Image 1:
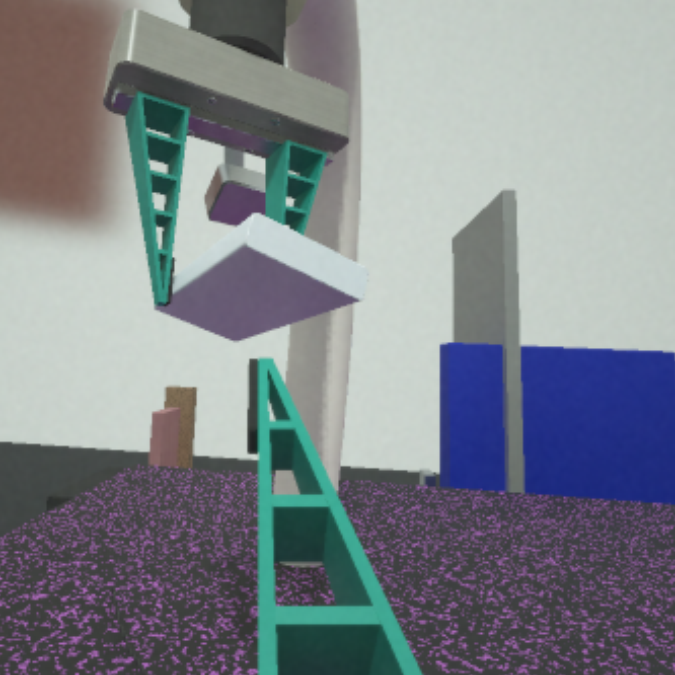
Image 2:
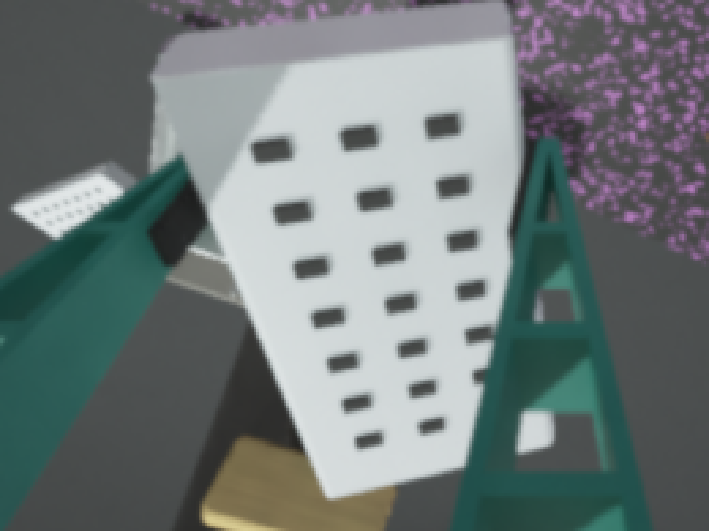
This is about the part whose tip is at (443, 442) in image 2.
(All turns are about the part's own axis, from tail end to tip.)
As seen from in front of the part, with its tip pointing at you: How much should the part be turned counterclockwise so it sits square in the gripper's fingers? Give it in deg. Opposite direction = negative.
+14
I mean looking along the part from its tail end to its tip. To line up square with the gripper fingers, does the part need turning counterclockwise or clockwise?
Clockwise
